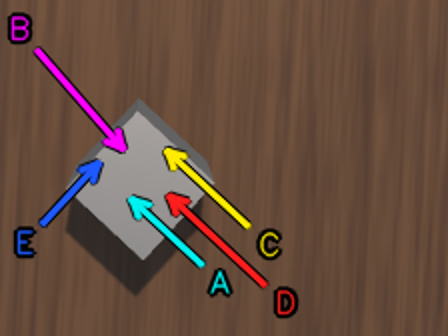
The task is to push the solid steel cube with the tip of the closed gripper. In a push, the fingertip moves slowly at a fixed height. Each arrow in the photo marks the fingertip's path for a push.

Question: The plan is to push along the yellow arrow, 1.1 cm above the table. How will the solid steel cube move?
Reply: It slides, and turns counterclockwise by about 45° (seen from above).
